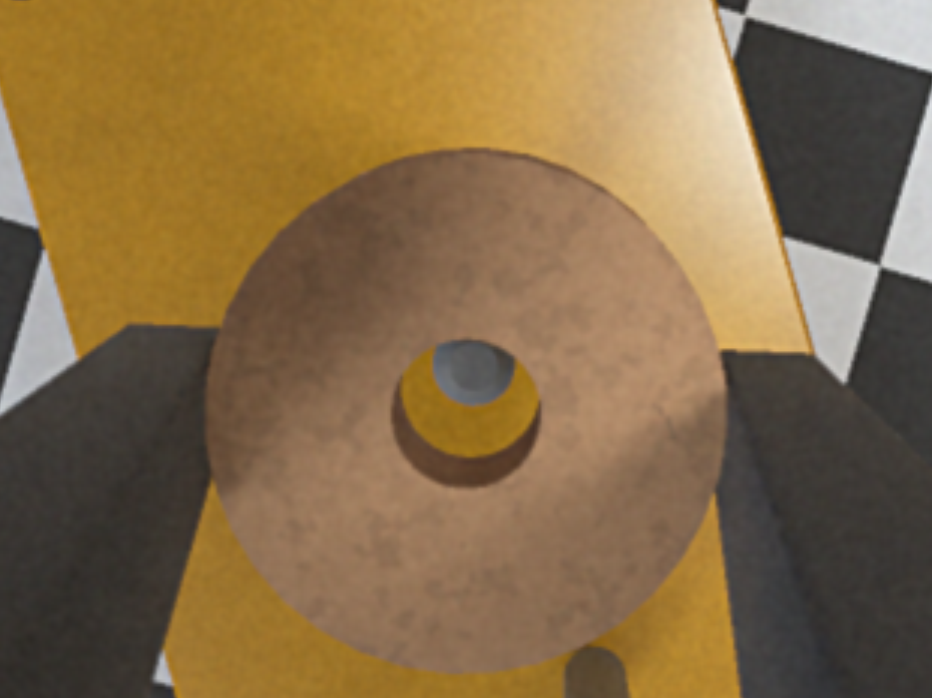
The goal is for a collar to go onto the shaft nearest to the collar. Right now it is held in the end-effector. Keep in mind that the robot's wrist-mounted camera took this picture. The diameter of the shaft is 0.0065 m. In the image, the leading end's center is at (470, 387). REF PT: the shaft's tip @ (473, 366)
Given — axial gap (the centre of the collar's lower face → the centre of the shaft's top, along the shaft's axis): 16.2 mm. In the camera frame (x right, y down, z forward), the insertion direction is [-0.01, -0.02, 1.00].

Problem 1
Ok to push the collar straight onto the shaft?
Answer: Yes. It's lined up and straight, so guide it straight on.
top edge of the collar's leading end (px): (470, 147)
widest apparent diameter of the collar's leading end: 480 px
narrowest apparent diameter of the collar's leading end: 475 px
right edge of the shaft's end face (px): (498, 366)
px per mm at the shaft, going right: 12.9
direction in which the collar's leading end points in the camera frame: [-0.01, -0.02, 1.00]
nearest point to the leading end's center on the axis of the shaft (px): (467, 402)
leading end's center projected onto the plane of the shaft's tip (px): (476, 353)
